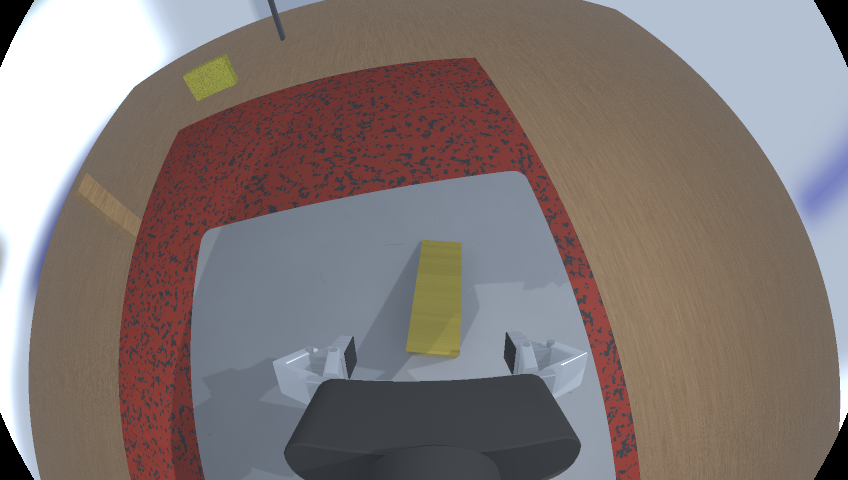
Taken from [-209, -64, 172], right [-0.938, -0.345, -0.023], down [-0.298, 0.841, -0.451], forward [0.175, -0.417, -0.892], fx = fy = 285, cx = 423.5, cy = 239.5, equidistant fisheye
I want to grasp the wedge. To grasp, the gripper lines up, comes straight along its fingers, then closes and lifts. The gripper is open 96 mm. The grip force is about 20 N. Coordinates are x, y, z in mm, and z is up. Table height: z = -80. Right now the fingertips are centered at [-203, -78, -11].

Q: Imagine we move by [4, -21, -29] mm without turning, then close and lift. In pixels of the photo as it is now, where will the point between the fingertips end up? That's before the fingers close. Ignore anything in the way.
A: [434, 325]

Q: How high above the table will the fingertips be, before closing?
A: 40 mm

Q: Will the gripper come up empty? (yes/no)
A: no
